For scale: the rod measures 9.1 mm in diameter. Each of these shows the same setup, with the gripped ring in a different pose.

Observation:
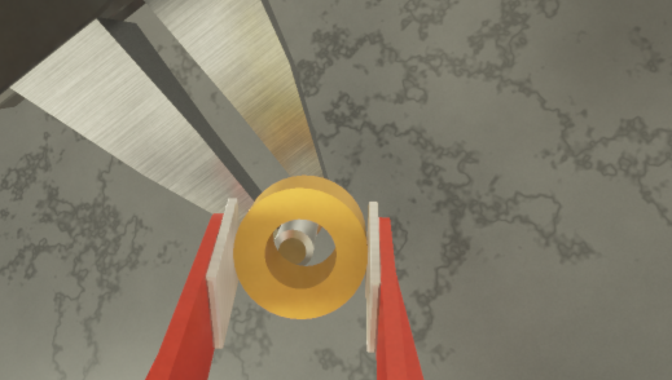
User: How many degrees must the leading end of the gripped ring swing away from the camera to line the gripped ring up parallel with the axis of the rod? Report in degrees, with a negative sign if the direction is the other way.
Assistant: 0
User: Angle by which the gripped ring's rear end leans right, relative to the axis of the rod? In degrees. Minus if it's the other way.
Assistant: 0
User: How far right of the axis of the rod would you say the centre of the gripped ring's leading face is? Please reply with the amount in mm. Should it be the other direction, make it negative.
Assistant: 1.8
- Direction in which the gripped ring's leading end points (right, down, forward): [-0.01, -0.11, 0.99]

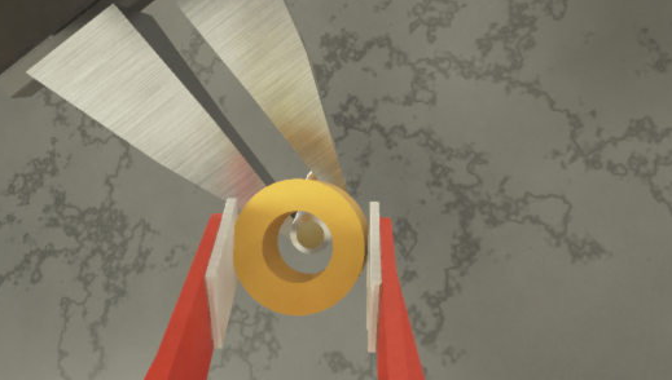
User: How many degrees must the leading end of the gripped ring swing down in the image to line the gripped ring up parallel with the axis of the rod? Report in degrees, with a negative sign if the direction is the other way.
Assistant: -9
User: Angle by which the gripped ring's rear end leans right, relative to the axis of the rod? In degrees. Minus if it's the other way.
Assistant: -6
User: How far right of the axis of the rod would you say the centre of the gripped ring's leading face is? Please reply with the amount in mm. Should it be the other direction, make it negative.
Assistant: 0.0
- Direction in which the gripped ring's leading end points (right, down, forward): [0.10, 0.09, 0.99]

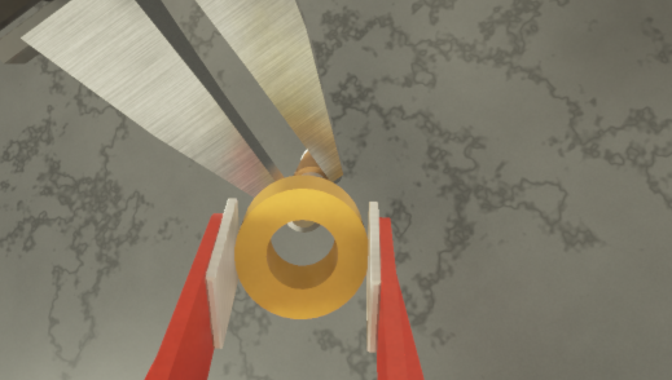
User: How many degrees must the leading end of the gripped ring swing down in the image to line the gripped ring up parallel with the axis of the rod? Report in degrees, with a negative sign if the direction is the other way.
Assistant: 1
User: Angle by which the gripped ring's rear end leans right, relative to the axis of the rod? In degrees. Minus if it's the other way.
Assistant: 4
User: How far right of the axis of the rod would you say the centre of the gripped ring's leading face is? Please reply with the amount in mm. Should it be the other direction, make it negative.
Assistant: -0.1
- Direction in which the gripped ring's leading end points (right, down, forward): [-0.07, -0.12, 0.99]

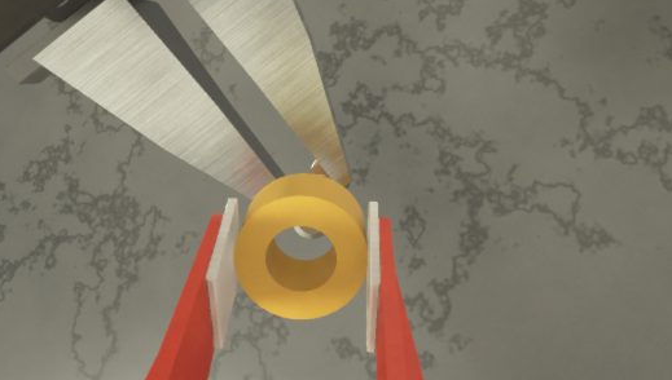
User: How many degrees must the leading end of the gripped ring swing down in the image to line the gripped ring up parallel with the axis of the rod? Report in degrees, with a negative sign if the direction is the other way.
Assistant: 9
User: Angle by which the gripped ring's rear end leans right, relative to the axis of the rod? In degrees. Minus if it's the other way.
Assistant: 2
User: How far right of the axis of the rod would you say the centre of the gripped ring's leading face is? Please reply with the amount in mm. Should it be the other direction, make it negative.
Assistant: -1.2
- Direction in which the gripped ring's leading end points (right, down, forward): [-0.03, -0.25, 0.97]

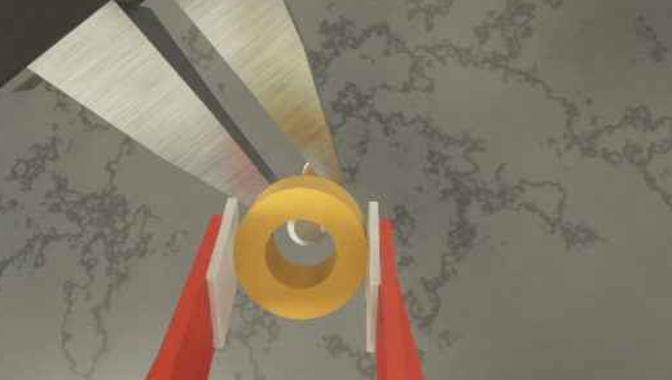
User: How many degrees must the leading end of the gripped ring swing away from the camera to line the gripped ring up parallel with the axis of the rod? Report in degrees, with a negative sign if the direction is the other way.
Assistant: 0
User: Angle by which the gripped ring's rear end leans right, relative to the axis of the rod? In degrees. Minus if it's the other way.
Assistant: 0
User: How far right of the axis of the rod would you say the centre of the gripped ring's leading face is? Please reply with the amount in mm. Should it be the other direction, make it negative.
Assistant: 0.0
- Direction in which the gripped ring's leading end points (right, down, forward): [-0.01, -0.11, 0.99]

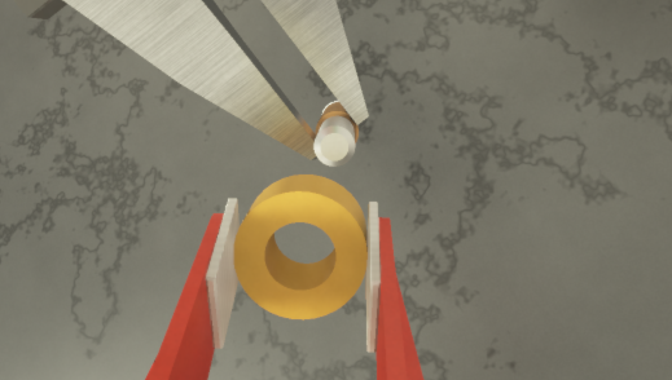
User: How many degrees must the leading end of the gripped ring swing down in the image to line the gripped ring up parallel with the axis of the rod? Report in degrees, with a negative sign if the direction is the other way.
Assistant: 3
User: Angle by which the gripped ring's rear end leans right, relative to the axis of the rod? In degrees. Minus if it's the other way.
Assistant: -1
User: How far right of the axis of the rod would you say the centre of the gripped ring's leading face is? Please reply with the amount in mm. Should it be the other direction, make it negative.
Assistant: -6.1
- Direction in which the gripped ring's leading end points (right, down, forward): [0.01, -0.17, 0.99]

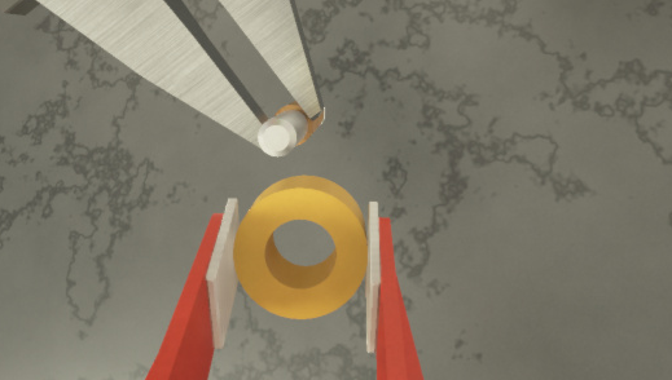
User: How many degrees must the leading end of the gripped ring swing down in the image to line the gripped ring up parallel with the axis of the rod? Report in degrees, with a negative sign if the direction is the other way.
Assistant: 0
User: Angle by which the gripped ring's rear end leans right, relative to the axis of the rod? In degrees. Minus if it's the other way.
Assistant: 2
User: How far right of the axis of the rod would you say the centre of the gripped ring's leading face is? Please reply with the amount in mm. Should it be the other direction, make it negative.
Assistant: 8.0
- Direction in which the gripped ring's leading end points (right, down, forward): [-0.01, -0.11, 0.99]

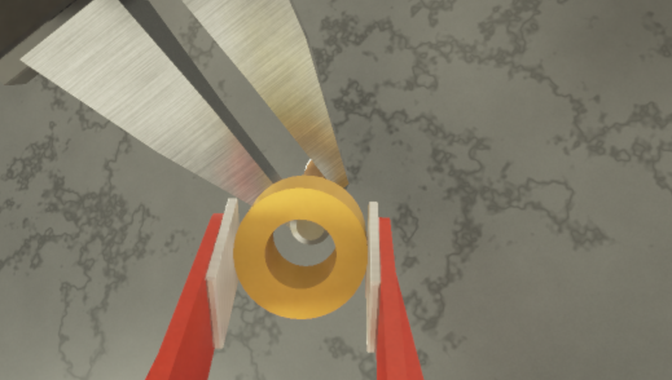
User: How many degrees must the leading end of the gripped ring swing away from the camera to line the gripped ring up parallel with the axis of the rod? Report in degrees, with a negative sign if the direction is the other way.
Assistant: 0
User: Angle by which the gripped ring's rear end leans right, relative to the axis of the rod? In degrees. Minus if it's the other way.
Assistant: 0
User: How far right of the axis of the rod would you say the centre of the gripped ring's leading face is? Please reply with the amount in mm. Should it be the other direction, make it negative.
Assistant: -0.6
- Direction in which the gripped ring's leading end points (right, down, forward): [-0.01, -0.11, 0.99]
